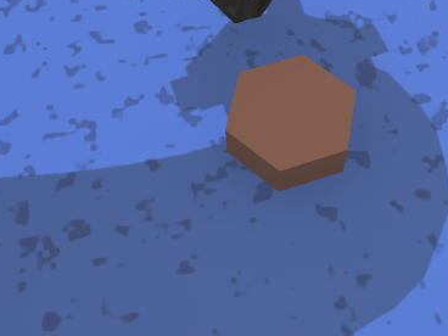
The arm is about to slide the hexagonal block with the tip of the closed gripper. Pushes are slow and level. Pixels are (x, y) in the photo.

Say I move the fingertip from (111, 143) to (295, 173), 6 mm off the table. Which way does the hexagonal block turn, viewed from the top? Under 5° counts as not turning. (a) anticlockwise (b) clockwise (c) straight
a

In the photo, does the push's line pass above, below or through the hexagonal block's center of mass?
Below it

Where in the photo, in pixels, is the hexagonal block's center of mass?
(290, 121)

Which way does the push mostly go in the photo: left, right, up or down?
right
